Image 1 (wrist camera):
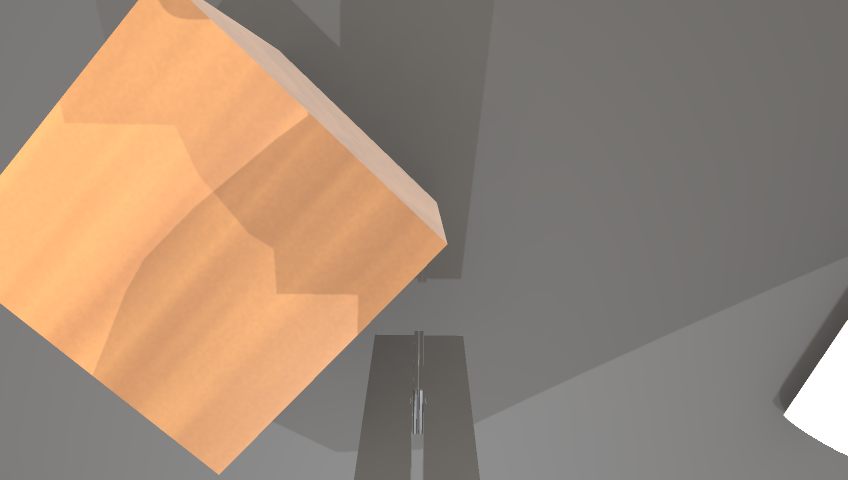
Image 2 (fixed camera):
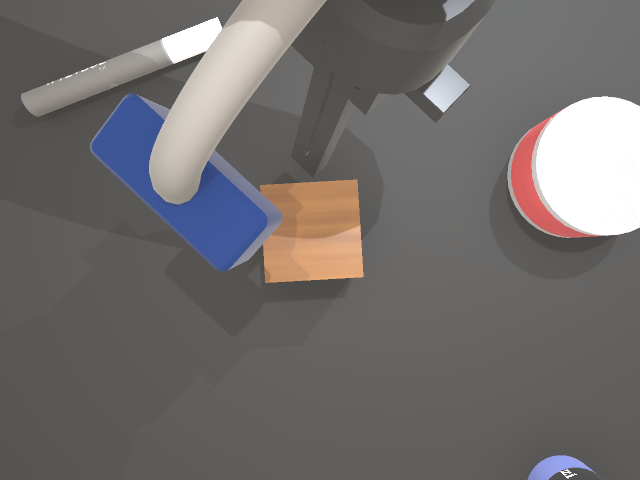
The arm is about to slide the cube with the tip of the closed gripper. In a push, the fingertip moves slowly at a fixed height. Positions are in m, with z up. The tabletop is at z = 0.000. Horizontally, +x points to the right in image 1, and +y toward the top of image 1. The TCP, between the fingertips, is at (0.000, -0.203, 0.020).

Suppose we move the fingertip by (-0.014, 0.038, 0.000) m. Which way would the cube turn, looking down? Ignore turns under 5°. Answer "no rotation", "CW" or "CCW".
CCW

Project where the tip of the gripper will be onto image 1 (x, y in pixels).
(353, 188)

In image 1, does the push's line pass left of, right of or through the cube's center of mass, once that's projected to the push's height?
Right of it
